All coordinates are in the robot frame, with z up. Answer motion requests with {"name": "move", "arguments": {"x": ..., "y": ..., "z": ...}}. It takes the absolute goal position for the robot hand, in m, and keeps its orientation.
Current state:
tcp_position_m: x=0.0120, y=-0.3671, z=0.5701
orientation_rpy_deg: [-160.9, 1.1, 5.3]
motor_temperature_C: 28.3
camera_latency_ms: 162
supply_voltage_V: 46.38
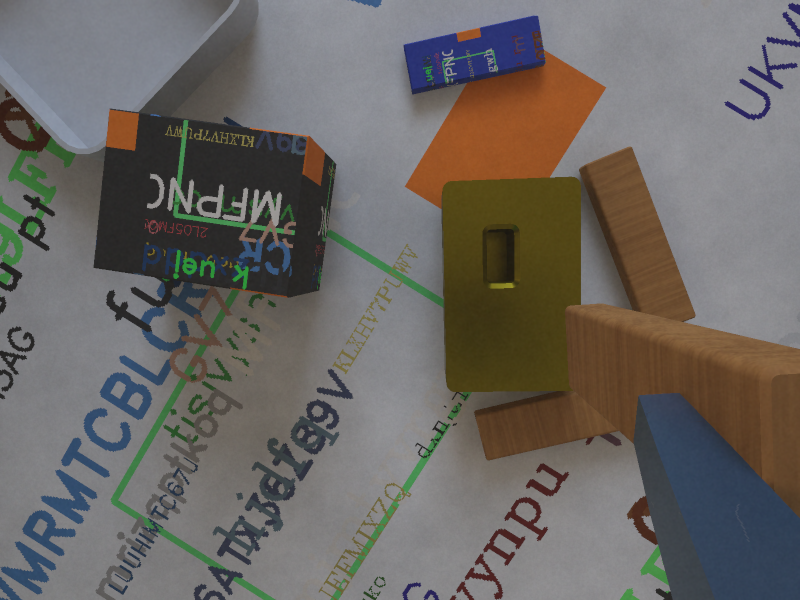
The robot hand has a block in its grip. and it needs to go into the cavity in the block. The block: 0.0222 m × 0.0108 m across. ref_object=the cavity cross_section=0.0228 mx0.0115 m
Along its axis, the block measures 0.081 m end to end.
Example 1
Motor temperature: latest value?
28.3 C
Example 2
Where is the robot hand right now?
x=0.0120, y=-0.3671, z=0.5701
